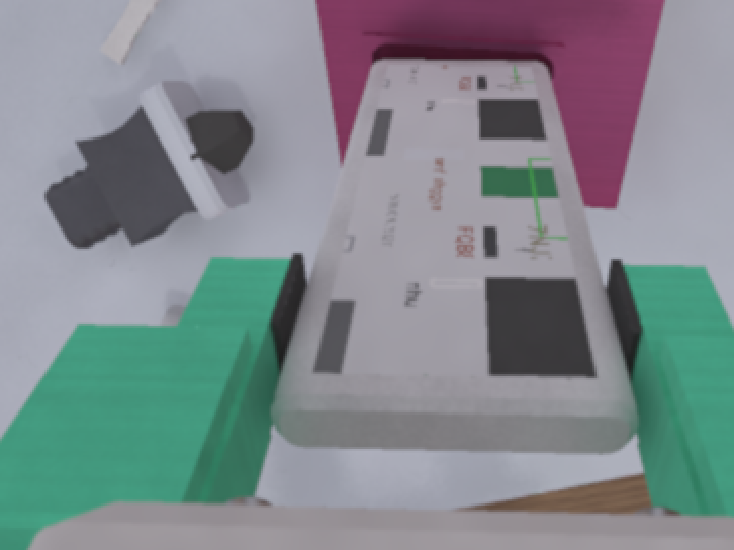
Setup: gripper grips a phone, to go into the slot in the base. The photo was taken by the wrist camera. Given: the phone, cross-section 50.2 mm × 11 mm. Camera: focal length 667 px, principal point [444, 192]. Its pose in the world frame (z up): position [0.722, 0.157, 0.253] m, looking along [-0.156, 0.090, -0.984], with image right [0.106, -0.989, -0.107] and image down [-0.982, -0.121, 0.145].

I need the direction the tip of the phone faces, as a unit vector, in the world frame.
[0.41, 0.12, -0.90]
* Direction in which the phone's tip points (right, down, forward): [0.02, -0.55, 0.83]
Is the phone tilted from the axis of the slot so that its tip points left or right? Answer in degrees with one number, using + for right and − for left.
-4
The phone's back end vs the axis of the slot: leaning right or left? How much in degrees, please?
Right, 4°
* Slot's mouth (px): [461, 70]
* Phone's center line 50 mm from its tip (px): [457, 168]
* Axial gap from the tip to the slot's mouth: 6.9 mm
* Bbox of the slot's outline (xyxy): [371, 44, 552, 94]
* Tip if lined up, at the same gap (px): [458, 83]
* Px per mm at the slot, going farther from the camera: 2.9
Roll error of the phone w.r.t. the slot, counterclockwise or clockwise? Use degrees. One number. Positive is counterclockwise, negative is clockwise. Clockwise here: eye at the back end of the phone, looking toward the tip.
0
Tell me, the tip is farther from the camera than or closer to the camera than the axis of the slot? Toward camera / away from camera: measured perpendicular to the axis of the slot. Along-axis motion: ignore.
Closer
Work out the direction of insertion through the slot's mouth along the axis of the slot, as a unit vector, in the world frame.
[0.57, 0.03, -0.82]
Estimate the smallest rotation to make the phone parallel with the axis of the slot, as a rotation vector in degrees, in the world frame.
[-4, -10, -3]
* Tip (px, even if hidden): [459, 76]
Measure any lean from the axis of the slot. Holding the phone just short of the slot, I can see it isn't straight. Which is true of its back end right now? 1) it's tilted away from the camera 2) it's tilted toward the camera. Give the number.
2
